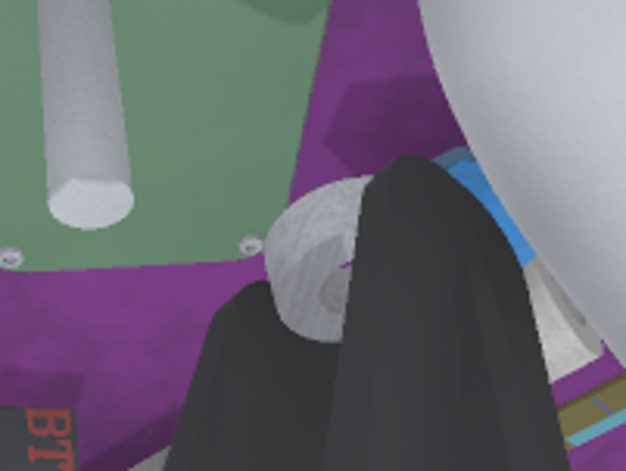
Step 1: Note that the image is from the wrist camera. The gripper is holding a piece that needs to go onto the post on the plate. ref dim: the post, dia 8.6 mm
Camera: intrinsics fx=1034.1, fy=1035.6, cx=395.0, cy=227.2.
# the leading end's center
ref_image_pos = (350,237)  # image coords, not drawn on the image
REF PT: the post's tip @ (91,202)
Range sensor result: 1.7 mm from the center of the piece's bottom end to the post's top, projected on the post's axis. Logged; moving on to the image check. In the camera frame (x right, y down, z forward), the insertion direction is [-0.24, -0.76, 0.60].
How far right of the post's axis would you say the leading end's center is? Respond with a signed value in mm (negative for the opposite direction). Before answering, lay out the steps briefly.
Leading end at (350,237), post at (91,202)
Gap along the axis ≈ 1.7 mm
Pushed straight on, it lands at (346,226)
Its miss has a component of 245.2 px right
Scale that way ≈ 9.03 px/mm
Offset = 245.2 / 9.03 = 27.2 mm
=> 27.2
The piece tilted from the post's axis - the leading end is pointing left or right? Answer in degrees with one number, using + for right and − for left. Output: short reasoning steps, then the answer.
Leading end at (350,237)
10 mm back along its center line: (371,303)
If it were straight, that would be at (369,306)
The difference has a component of 2.6 px right
At about 8.88 px/mm, that's 2.6 / 8.88 = 0.3 mm
Its tail end leans asin(0.3 / 10) = 2° that way, so its leading end points left
=> -2
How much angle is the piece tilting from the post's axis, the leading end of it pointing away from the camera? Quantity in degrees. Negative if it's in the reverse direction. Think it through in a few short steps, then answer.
If it were straight, the piece would be seen about 53° from end-on
It's seen about 51° from end-on
Its tail end leans 53 - 51 = 2° closer to the camera, so its leading end points farther from the camera
=> 2
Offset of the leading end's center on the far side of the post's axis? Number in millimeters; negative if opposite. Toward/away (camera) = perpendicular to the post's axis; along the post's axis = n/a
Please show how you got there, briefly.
Leading end at (350,237), post at (91,202)
Gap along the axis ≈ 1.7 mm
Pushed straight on, it lands at (346,226)
Its miss has a component of 70.4 px farther from the camera
Scale that way ≈ 5.72 px/mm
Offset = 70.4 / 5.72 = 12.3 mm
=> 12.3
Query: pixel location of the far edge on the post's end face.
(100,227)
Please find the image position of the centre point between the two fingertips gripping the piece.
(367,252)
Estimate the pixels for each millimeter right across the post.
9.8
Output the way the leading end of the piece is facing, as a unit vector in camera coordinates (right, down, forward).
[-0.27, -0.73, 0.63]
